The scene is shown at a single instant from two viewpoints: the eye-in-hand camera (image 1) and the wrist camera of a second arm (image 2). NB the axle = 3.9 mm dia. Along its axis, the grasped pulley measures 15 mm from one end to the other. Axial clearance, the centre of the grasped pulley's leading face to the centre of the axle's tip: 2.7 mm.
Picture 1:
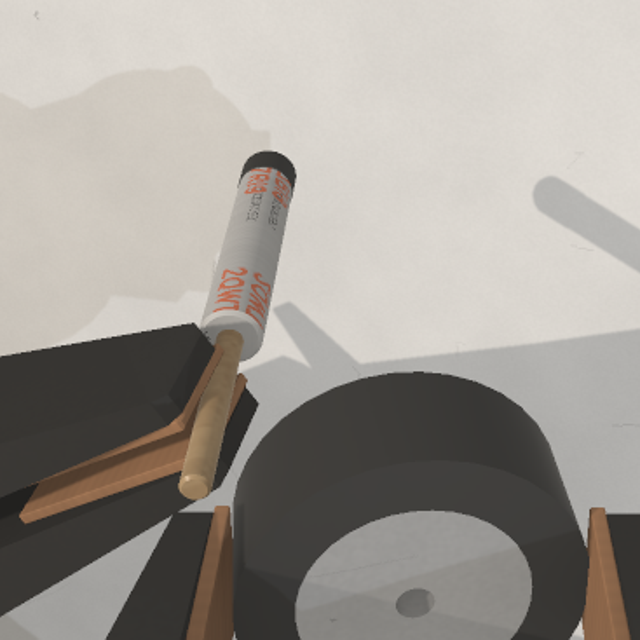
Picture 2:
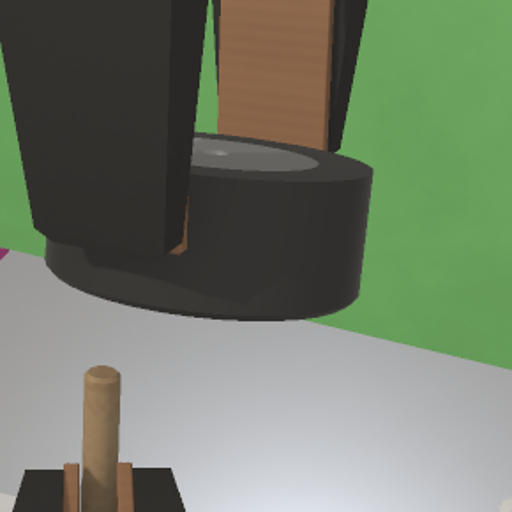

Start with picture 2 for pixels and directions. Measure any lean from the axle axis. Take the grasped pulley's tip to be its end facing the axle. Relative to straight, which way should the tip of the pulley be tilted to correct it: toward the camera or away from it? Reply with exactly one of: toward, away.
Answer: away
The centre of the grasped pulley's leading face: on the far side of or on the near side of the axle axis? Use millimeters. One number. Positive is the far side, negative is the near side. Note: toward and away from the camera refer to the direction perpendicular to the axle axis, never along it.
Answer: 21.4
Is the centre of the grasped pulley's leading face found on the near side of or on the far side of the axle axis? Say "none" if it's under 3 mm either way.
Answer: far side
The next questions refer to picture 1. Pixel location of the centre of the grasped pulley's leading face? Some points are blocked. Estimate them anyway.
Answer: (397, 501)
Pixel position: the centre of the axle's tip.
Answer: (194, 489)
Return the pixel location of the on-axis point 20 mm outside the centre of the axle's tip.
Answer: (162, 625)
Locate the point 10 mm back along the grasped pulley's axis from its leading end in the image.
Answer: (408, 565)
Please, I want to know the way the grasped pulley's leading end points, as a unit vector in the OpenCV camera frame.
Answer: [-0.15, -0.43, 0.89]
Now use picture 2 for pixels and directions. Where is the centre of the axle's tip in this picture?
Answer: (102, 371)
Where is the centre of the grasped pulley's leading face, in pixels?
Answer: (200, 278)
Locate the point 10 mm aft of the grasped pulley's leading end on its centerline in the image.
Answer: (208, 196)
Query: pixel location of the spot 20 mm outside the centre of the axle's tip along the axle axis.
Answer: (107, 188)
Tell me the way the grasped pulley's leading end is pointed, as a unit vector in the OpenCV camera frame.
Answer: [-0.09, 0.99, 0.12]
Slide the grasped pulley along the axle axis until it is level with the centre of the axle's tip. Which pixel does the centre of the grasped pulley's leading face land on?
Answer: (199, 298)
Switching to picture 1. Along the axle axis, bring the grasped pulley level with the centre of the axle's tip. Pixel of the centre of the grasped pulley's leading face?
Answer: (397, 485)
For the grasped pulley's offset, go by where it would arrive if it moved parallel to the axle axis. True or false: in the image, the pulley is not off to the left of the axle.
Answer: True
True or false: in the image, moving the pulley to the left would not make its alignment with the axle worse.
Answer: True
